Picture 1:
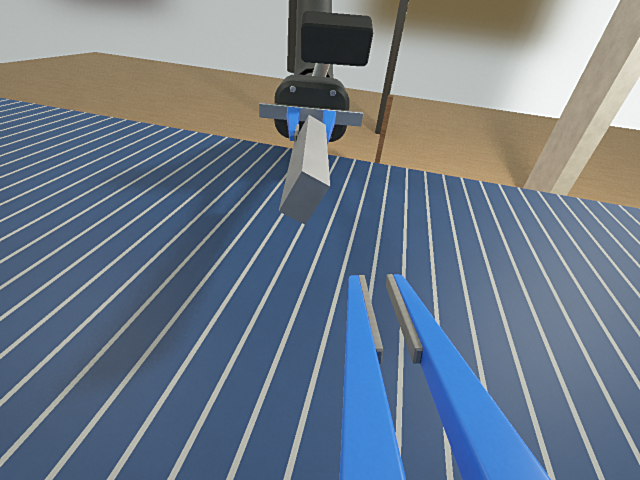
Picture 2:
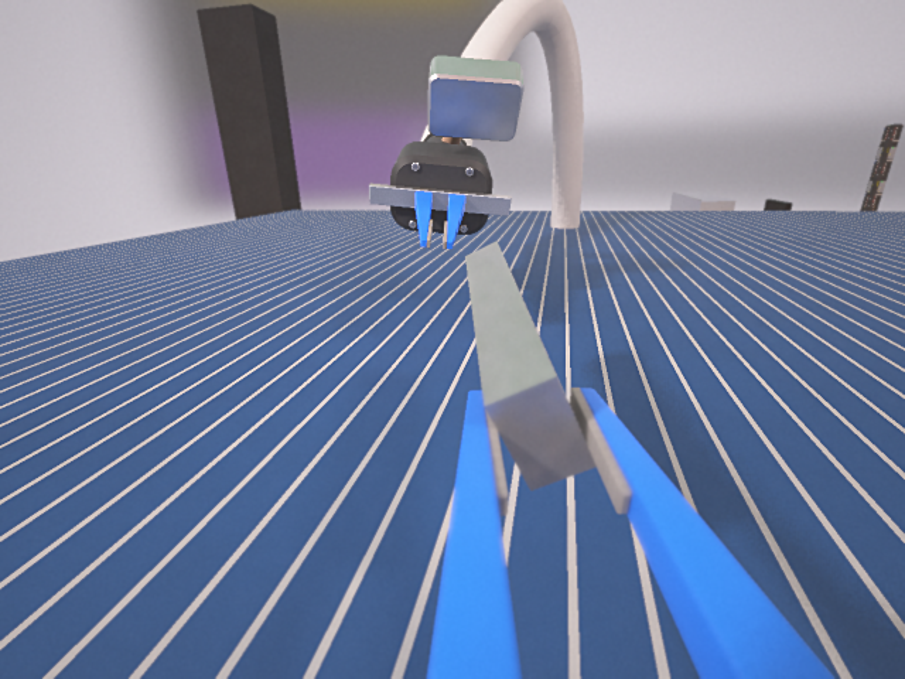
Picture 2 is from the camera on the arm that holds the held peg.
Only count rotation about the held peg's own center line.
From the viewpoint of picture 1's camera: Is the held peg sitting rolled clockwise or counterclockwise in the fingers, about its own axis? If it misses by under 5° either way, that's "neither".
clockwise
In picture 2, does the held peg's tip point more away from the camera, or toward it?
away
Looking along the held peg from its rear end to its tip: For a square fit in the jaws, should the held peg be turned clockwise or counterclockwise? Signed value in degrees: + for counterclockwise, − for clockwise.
-25
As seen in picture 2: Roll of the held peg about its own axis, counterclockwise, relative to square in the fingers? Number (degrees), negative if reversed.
+25
